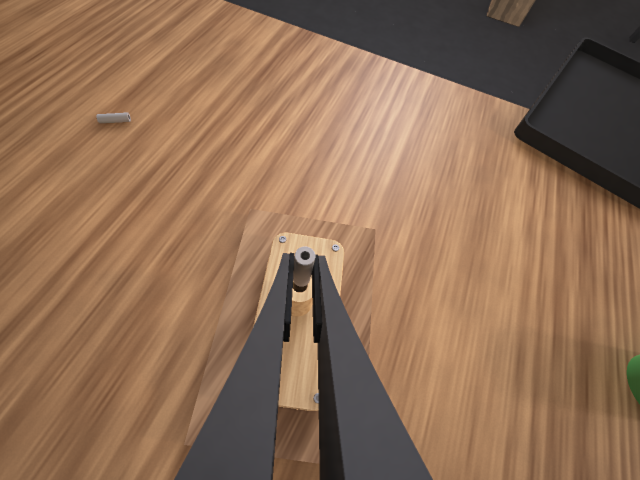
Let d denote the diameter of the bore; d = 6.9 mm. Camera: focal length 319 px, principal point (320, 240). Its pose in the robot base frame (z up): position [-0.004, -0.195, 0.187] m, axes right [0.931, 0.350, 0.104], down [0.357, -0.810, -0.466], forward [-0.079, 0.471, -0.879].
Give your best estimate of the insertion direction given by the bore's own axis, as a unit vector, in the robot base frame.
[0.00, 0.00, -1.00]
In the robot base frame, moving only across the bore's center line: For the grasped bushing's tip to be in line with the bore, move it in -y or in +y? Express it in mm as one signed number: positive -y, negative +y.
-5.8
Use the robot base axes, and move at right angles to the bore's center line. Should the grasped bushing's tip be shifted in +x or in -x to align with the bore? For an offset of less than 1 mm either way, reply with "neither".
-x
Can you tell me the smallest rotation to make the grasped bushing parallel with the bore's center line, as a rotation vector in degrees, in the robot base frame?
[-1, -1, 0]
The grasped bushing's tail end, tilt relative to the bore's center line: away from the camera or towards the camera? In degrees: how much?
1° towards
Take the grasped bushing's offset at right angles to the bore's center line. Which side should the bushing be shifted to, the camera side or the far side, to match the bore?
The far side, 6.0 mm.
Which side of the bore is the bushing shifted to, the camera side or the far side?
The camera side, 6.0 mm.
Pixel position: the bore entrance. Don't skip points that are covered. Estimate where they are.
(299, 285)
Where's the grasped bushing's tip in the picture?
(301, 278)
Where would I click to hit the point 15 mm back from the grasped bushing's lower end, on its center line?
(304, 262)
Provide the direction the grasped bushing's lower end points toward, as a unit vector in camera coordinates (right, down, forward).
[-0.11, 0.45, 0.89]
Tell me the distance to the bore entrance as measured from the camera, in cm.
14.4 cm
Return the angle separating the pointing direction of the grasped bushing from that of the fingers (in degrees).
57
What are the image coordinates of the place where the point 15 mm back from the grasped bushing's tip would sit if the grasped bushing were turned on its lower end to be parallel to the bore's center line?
(303, 261)
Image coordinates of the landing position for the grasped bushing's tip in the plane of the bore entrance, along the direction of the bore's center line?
(298, 298)
